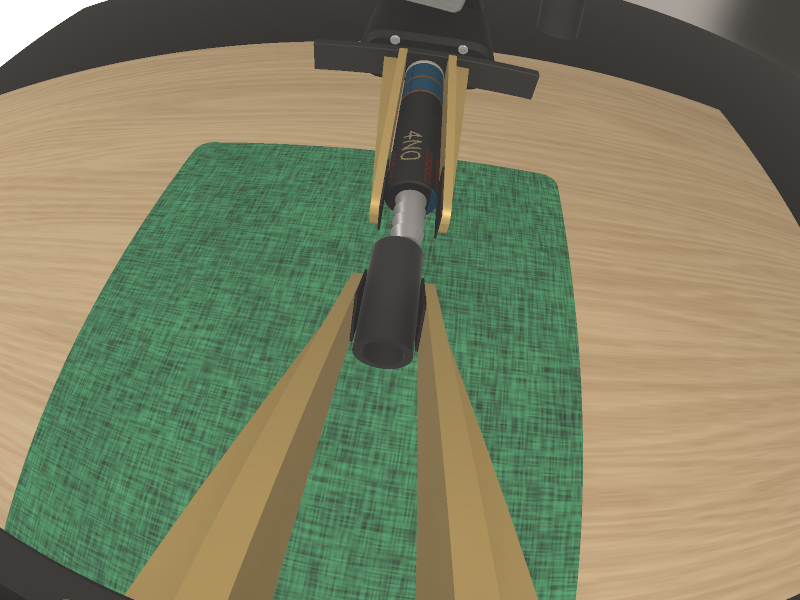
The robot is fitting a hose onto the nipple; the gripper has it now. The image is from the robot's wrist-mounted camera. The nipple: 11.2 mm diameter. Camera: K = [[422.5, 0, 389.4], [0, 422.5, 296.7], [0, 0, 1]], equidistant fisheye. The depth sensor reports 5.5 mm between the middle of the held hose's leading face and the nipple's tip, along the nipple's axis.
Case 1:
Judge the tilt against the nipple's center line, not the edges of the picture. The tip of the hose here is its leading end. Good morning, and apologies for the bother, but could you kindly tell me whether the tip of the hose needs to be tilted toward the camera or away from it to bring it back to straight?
Toward
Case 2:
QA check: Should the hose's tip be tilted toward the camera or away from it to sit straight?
The tip should be tilted 7.6° toward the camera.
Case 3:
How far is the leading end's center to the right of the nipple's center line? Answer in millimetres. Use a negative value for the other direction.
-2.3
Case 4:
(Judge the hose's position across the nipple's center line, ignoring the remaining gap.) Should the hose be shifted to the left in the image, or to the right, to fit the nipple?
It should be shifted to the right.
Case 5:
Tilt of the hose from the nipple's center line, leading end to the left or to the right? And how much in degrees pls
0.9° right
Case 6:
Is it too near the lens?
Yes
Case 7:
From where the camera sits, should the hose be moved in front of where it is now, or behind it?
behind
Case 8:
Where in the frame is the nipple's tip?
(405, 244)
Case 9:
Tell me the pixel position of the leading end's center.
(397, 253)
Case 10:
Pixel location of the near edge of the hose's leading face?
(399, 235)
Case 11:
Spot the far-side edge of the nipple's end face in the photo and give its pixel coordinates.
(404, 252)
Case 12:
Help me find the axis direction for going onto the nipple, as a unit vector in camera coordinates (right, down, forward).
[0.11, -0.86, 0.50]
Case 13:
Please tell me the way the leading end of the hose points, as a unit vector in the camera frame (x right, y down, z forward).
[0.12, -0.78, 0.61]
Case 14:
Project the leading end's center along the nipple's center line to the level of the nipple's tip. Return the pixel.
(399, 239)
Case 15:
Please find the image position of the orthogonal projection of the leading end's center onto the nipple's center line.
(404, 258)
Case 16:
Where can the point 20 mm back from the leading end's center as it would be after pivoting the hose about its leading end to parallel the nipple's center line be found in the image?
(390, 309)
